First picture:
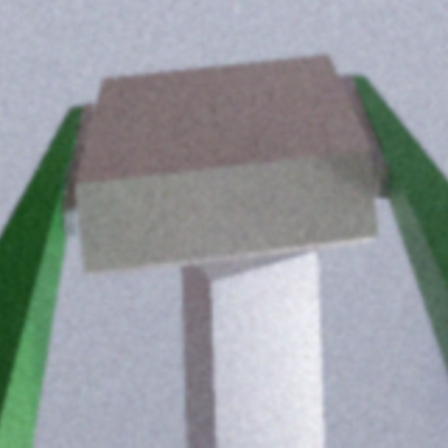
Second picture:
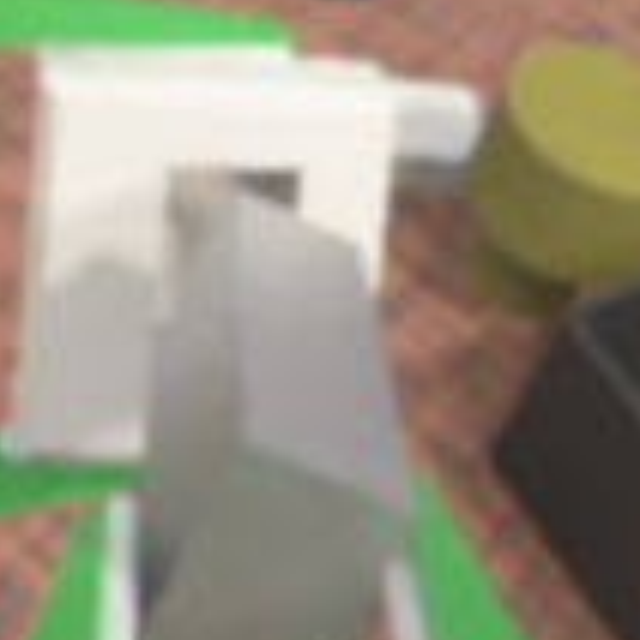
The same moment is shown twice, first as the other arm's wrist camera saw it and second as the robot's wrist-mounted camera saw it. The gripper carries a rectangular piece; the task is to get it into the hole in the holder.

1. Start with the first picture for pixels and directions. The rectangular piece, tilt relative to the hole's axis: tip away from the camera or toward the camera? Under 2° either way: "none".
away
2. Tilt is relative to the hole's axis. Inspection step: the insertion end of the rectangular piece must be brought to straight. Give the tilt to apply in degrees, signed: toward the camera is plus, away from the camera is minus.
5°
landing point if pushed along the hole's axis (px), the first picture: (242, 183)
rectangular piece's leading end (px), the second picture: (256, 298)
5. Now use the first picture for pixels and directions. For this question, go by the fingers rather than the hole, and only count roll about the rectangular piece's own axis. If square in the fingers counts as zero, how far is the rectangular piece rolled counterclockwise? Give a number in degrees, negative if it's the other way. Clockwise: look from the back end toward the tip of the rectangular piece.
-31
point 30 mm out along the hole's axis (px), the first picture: (257, 336)
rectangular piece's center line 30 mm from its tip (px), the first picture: (252, 402)
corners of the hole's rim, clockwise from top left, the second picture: (167, 163), (303, 168), (287, 345), (152, 342)
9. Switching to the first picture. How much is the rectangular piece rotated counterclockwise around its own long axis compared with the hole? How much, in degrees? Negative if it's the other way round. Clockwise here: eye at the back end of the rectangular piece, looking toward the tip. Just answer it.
-22
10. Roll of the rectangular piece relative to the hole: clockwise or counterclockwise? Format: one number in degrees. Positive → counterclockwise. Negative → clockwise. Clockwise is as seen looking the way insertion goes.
-22
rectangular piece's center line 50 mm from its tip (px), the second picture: (268, 532)
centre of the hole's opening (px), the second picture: (228, 255)
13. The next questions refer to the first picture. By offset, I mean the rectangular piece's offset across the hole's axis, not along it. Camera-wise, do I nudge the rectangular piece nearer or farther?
nearer
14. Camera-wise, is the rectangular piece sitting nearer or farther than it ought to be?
farther
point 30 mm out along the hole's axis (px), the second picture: (254, 352)
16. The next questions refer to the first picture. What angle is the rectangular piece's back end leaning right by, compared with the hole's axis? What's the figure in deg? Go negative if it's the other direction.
-3
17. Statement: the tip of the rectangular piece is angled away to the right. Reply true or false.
true
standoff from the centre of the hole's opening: 13.1 mm
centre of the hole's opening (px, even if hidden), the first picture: (245, 188)
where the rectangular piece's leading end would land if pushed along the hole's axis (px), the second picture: (244, 259)
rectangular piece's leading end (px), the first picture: (247, 247)
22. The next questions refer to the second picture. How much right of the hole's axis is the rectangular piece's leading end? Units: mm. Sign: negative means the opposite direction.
1.8
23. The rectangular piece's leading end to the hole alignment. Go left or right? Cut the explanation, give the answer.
left
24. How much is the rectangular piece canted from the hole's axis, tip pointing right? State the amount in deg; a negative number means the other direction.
6
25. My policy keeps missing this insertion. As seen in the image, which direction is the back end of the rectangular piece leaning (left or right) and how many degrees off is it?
Left, 6 degrees
